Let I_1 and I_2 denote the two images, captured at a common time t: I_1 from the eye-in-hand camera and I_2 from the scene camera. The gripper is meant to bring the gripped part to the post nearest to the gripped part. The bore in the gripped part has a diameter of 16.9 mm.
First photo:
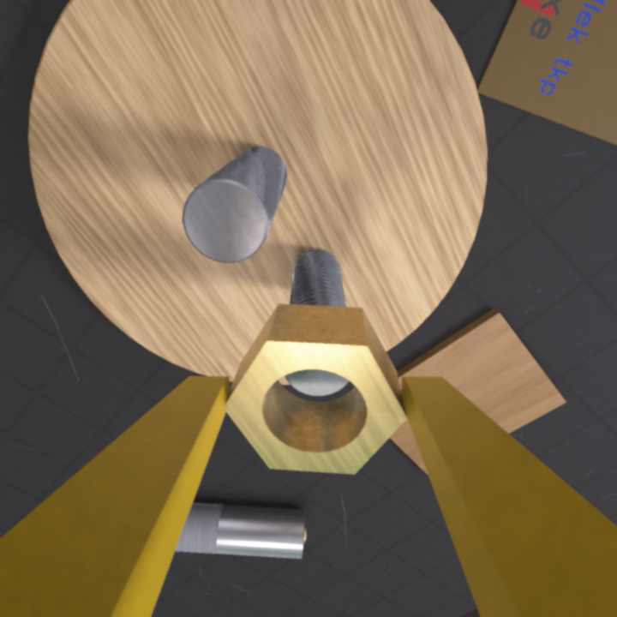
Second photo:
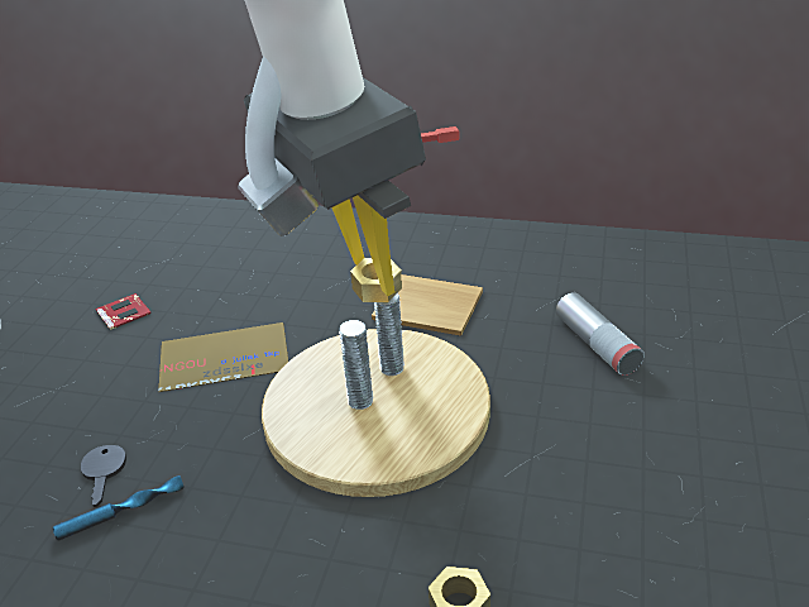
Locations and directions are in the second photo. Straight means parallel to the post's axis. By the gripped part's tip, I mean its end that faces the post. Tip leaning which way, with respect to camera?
Away from the camera.
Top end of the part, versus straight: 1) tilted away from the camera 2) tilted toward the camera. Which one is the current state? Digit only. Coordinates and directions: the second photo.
2
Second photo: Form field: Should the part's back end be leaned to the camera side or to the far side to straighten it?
The back end should be leaned 3° to the far side.
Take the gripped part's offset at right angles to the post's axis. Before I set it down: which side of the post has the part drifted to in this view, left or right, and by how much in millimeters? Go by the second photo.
Left, 5 millimeters
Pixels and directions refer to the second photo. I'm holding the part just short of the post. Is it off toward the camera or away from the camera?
It's off toward the camera.
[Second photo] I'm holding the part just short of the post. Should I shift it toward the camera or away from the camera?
I should shift it away from the camera.
